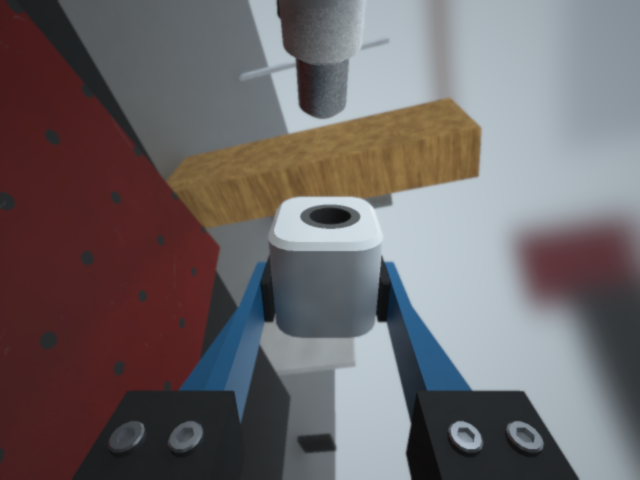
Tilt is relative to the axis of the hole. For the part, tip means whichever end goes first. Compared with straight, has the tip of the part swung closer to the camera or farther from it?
farther
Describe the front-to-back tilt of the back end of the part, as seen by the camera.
Leaning toward the camera
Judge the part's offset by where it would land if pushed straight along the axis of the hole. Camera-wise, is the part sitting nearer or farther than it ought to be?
nearer
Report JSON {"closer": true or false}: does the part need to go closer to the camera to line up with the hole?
{"closer": false}
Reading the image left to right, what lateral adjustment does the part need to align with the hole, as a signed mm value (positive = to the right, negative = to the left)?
+2.0 mm
